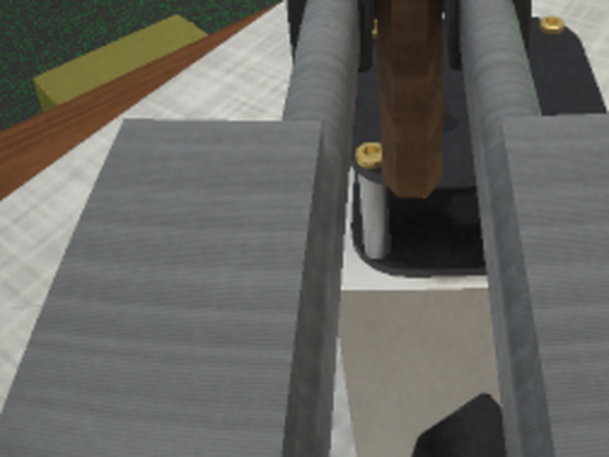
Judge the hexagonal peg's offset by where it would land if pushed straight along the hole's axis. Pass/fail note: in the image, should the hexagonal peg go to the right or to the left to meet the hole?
To the right
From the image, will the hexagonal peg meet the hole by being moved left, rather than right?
No
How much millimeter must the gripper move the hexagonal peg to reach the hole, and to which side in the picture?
4 mm to the right
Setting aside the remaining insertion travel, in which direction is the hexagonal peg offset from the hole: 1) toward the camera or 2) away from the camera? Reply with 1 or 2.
1
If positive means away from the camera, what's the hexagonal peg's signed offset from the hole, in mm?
-30 mm
